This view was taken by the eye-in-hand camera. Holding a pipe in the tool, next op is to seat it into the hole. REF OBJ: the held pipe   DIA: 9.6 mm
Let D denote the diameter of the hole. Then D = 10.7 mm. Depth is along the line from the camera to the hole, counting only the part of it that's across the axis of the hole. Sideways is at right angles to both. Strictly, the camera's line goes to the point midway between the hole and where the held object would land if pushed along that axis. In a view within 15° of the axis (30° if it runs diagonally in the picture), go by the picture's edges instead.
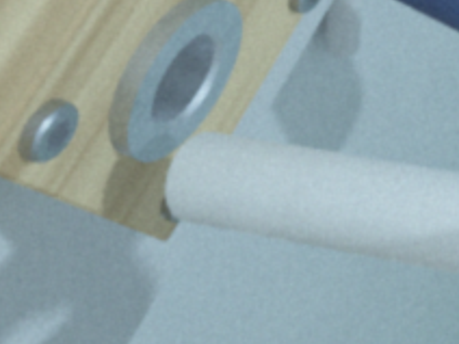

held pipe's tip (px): (199, 176)
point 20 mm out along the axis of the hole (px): (346, 150)
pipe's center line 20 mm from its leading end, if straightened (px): (364, 250)

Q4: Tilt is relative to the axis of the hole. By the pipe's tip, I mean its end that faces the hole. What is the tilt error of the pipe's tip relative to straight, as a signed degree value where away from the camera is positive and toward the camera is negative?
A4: +18°

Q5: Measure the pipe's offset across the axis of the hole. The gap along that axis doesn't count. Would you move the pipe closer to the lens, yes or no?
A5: No

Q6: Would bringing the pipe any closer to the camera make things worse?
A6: Yes

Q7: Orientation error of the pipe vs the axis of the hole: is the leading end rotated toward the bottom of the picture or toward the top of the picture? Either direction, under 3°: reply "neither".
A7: down
